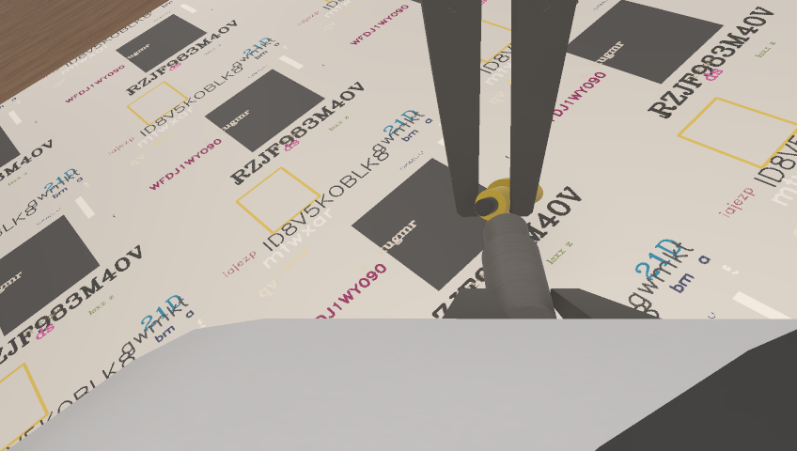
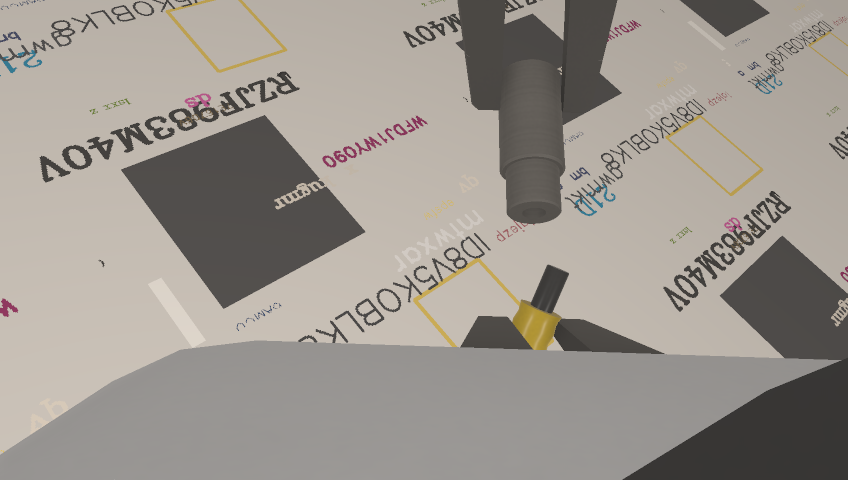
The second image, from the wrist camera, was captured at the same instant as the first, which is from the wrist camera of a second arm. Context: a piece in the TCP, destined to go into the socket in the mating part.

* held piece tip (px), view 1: [482, 207]
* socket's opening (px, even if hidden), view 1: [505, 230]
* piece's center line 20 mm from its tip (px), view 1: [496, 202]
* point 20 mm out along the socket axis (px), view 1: [498, 193]
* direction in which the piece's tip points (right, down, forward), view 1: [-0.37, 0.12, -0.92]
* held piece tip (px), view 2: [558, 268]
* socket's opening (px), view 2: [534, 213]
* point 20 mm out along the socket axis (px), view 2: [537, 290]
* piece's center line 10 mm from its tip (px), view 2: [541, 306]
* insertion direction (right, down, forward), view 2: [0.03, -0.92, 0.40]
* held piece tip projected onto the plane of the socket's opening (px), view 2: [555, 216]
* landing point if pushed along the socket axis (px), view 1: [486, 234]
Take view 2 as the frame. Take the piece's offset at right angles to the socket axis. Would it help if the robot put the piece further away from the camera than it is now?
No
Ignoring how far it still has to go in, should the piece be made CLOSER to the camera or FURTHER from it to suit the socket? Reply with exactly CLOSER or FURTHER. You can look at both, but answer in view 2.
CLOSER
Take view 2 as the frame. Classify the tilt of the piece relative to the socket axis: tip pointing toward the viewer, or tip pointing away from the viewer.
toward
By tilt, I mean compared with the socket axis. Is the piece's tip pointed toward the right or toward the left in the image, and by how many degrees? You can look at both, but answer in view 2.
Toward the right, 26°
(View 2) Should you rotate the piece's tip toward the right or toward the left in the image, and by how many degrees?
Toward the left, 26°
